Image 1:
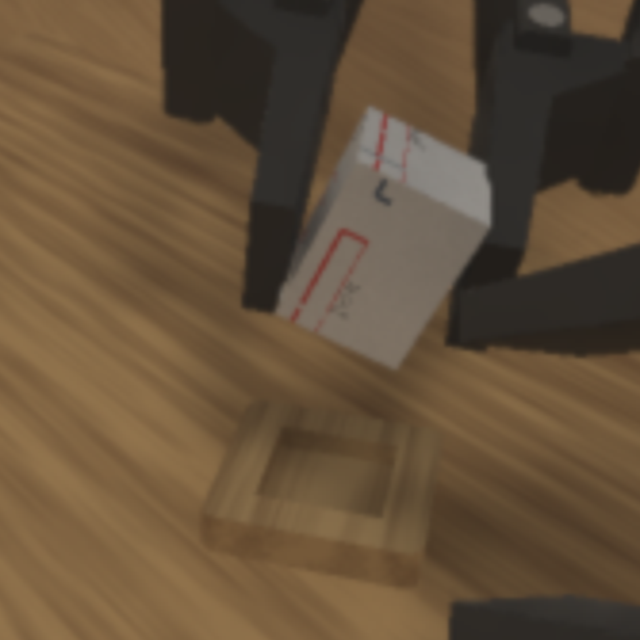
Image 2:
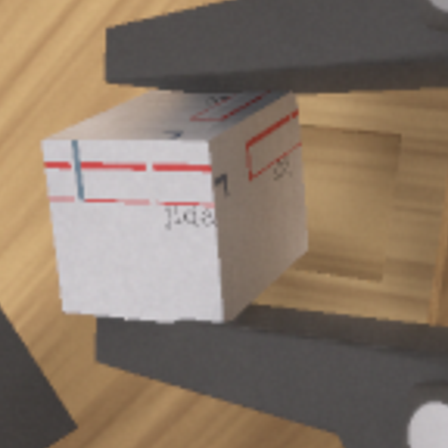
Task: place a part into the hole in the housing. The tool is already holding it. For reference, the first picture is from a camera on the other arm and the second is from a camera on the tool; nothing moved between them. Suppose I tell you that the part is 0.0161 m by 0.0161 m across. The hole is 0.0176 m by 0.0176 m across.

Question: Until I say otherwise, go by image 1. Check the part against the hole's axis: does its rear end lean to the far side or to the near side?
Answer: near side
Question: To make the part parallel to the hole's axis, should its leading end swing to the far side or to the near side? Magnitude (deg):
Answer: 4 degrees to the near side
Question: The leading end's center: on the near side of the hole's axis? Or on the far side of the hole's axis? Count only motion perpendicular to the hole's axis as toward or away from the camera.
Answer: near side
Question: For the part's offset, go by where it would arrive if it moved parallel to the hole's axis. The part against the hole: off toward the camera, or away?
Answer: toward the camera
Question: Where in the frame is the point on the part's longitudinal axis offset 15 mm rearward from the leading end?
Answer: [400, 209]
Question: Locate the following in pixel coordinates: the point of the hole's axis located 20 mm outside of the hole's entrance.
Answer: [342, 347]
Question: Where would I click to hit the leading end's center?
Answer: [341, 308]
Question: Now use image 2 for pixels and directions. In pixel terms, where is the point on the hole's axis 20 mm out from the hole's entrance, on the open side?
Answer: [270, 181]
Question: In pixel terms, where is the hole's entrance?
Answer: [322, 199]
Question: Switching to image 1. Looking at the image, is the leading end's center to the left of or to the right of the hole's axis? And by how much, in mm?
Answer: 0.6 mm left
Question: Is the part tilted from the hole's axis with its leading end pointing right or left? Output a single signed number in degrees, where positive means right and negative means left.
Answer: -22
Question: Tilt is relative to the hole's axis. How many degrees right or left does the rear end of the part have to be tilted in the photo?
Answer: 22° left.
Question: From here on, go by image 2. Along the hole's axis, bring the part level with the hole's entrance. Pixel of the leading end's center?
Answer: [305, 194]
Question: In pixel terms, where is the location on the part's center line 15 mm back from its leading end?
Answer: [163, 211]
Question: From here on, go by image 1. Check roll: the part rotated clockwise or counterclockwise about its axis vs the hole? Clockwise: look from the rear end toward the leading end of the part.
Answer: counterclockwise
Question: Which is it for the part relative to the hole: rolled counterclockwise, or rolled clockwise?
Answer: counterclockwise
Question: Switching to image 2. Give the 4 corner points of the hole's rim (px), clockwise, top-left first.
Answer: [265, 120], [401, 133], [381, 282], [245, 261]
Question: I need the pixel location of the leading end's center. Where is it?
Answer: [228, 168]
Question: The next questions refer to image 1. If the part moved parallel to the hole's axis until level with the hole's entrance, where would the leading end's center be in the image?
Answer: [323, 478]
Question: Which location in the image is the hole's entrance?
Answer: [329, 469]
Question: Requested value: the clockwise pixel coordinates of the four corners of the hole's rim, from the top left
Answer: [281, 426], [399, 446], [382, 518], [254, 494]
